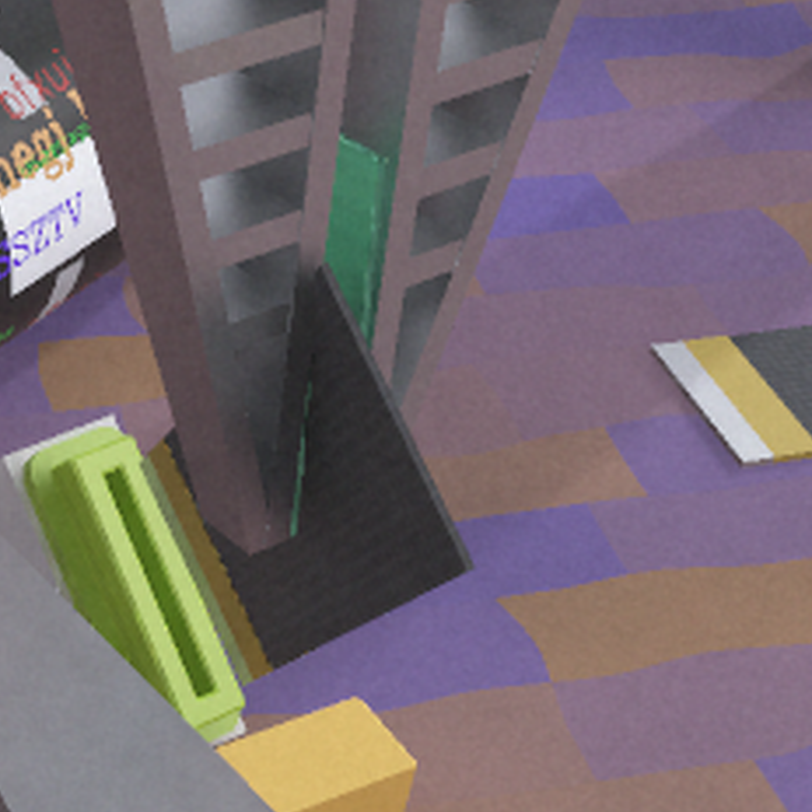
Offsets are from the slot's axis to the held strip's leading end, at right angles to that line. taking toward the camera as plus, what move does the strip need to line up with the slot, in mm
-3.0 mm

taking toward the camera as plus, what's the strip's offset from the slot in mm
+3.0 mm

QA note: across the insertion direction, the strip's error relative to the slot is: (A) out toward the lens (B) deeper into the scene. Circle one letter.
A

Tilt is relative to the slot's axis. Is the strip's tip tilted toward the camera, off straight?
No.

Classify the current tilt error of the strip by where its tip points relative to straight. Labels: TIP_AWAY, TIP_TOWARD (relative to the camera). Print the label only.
TIP_AWAY

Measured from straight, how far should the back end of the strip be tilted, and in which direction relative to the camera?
14.6°, away from the camera
